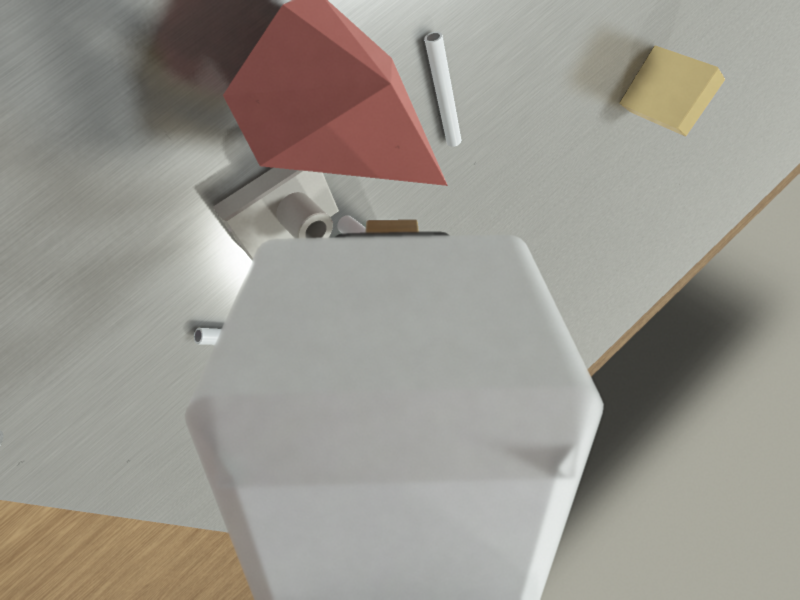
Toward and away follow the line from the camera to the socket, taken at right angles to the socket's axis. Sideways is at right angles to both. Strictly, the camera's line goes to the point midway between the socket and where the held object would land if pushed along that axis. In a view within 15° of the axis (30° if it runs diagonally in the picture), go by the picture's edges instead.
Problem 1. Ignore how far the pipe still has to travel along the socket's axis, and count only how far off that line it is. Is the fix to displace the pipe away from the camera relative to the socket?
No
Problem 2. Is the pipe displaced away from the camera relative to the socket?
Yes
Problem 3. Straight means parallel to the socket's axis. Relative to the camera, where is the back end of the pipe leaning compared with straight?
Toward the camera
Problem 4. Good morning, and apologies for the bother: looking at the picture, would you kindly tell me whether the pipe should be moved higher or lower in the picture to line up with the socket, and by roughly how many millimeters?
Lower, by 9.4 mm
